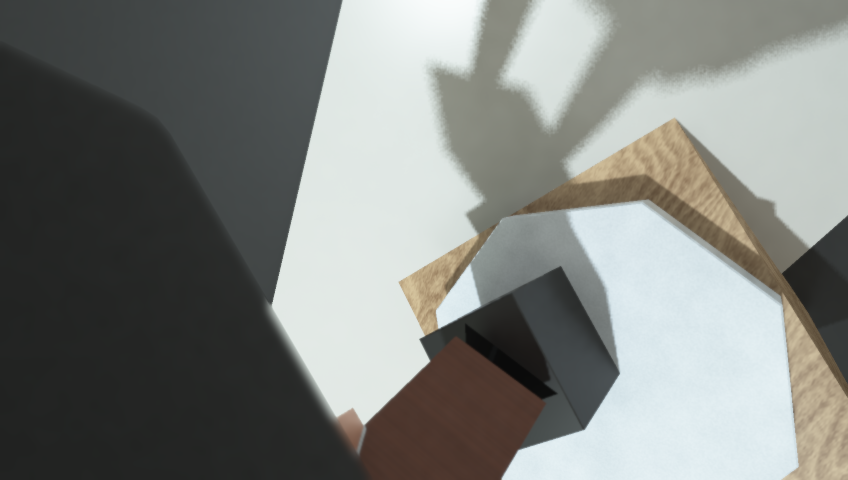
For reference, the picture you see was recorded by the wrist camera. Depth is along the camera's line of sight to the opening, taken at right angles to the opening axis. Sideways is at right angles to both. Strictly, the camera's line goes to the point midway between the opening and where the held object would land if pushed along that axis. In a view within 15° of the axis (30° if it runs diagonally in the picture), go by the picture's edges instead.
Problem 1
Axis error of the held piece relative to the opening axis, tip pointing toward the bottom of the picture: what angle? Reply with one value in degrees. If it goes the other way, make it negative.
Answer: -7
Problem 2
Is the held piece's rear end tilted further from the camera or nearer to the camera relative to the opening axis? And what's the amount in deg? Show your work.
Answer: If it were straight, the held piece would be seen about 33° from end-on
It's seen about 41° from end-on
Its rear end leans 41 - 33 = 8° further from the camera, so its tip points nearer to the camera
Final answer: further, 8 degrees
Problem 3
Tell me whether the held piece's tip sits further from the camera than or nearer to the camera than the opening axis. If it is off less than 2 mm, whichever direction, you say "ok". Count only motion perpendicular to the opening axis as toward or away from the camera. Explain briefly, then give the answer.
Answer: Tip at x=488, y=386, opening at x=494, y=381
Gap along the axis ≈ 5.9 mm
Pushed straight in, it lands at x=495, y=380
Its miss has a component of 1.2 px nearer to the camera
Scale that way ≈ 2.52 px/mm
Offset = 1.2 / 2.52 = 0.5 mm
Final answer: ok
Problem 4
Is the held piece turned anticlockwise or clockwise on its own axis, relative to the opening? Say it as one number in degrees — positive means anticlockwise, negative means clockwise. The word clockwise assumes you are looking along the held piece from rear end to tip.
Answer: -2
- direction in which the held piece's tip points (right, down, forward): [0.51, -0.30, 0.80]
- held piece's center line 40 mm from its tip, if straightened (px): x=424, y=441
